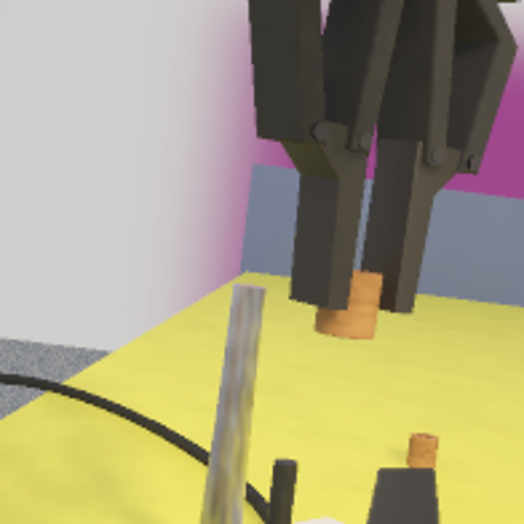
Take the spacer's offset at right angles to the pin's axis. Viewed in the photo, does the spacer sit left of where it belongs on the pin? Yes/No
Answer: No

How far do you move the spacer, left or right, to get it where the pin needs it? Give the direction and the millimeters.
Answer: 11.5 mm left
